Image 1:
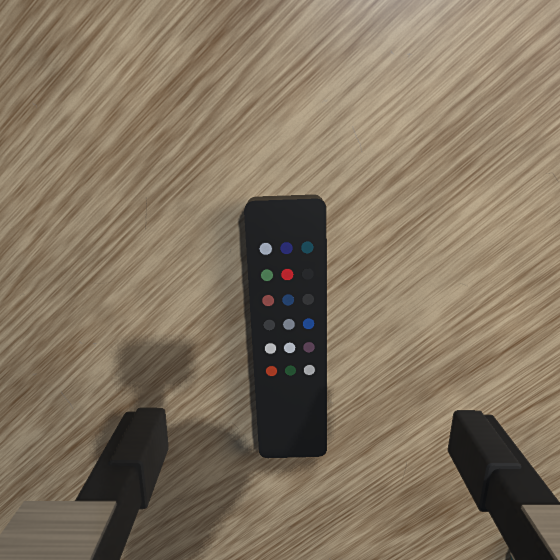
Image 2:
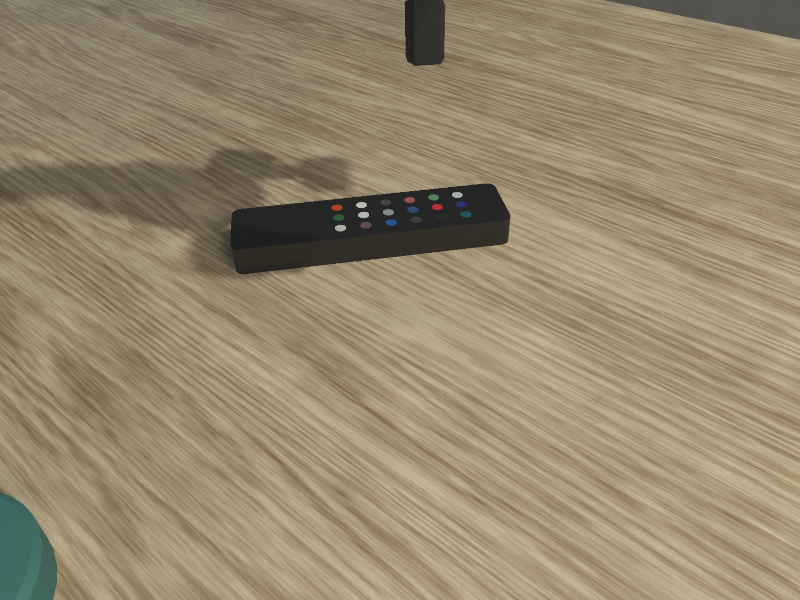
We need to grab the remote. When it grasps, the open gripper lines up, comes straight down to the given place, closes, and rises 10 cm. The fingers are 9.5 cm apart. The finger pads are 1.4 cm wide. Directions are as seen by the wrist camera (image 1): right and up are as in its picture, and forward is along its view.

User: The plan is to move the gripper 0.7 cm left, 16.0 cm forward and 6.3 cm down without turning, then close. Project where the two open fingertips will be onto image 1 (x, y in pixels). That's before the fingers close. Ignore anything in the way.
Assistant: (216, 438) and (350, 439)

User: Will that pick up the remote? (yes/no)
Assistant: yes
